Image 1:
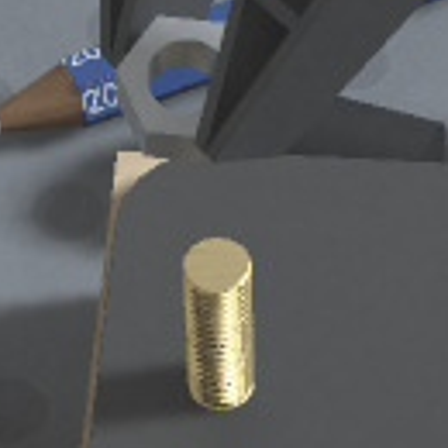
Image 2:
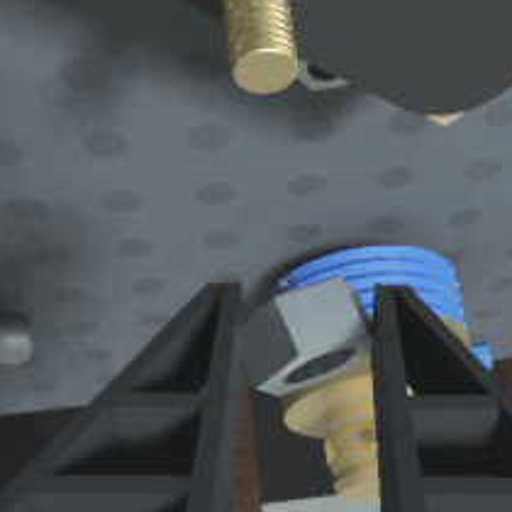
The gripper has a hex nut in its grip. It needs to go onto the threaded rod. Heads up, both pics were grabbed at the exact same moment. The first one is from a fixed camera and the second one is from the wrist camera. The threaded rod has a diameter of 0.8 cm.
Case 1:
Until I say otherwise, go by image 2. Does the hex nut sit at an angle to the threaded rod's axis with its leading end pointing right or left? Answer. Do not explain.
Left
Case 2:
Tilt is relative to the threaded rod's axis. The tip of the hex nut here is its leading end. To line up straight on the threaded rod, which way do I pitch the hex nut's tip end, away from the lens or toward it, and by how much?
Away from the lens, 7°
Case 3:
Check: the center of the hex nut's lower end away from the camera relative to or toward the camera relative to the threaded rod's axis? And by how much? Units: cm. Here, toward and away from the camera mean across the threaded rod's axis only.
Away, 0.3 cm
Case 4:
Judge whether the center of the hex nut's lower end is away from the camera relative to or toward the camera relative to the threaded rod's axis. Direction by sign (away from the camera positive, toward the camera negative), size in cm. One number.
+0.3
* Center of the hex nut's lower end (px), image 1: [185, 104]
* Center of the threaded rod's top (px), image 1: [216, 264]
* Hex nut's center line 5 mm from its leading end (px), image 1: [187, 84]
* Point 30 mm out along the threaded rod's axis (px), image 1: [210, 88]
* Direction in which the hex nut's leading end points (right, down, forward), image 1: [-0.07, 0.24, 0.97]
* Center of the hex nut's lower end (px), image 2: [295, 309]
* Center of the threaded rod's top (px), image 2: [265, 73]
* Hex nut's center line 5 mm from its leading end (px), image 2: [313, 350]
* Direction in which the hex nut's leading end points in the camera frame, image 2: [-0.40, -0.88, 0.26]
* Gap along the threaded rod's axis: 2.9 cm
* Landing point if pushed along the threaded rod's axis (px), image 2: [264, 90]
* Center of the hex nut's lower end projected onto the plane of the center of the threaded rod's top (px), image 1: [192, 275]
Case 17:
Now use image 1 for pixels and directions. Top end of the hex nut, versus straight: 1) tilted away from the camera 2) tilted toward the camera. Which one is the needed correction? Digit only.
1
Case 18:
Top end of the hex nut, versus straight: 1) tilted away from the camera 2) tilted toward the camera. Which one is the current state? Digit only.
2
